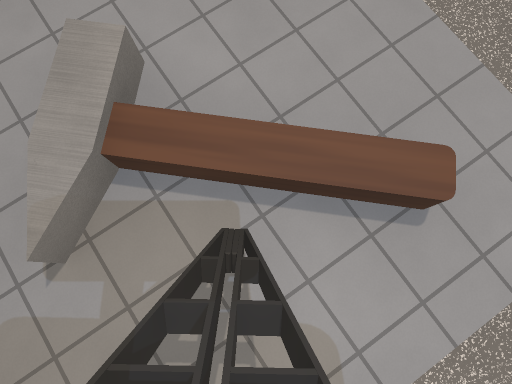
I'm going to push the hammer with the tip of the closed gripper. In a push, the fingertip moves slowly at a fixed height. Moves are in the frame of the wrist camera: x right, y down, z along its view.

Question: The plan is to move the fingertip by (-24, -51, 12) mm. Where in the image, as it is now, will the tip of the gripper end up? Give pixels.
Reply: (184, 124)

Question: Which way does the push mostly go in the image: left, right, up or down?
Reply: up

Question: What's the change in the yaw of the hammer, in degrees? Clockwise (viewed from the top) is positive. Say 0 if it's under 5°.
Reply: -26
